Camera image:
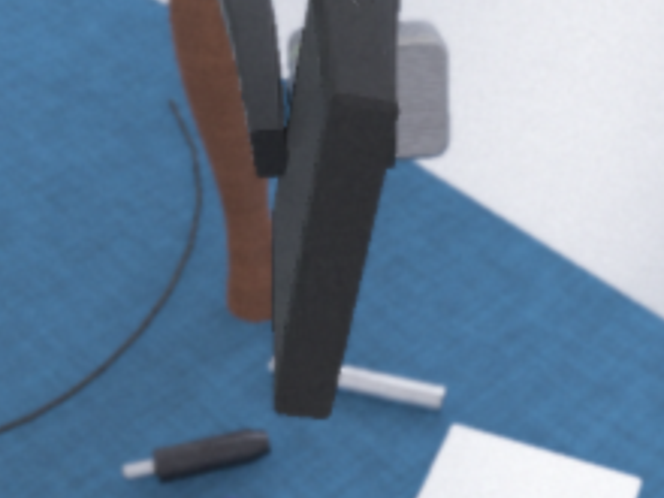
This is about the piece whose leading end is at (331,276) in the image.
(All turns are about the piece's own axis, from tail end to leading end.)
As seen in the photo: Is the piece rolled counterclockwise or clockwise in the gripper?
clockwise
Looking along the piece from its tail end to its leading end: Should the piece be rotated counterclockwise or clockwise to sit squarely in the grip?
clockwise
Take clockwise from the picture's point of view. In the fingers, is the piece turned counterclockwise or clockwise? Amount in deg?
14° clockwise
